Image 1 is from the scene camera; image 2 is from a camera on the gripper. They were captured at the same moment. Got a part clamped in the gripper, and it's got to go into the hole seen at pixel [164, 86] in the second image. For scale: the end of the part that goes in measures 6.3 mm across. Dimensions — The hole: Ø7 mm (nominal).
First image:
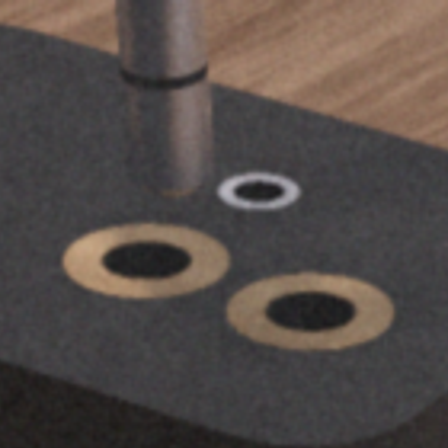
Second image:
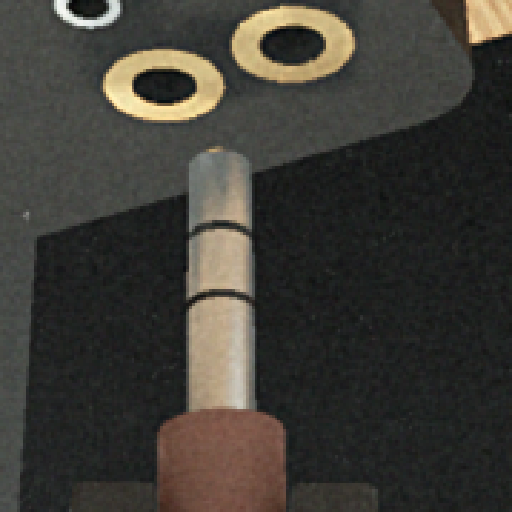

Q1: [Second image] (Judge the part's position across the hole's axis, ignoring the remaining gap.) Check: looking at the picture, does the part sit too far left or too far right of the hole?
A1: Too far right

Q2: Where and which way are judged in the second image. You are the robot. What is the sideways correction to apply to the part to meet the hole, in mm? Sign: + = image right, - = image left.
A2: -5.8 mm

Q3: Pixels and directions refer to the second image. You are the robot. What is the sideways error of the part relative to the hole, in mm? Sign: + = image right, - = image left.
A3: +5.8 mm

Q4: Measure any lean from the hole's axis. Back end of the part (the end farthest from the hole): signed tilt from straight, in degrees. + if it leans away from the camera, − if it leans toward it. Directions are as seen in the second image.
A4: 2°

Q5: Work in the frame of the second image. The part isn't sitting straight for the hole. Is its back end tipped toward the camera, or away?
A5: Away
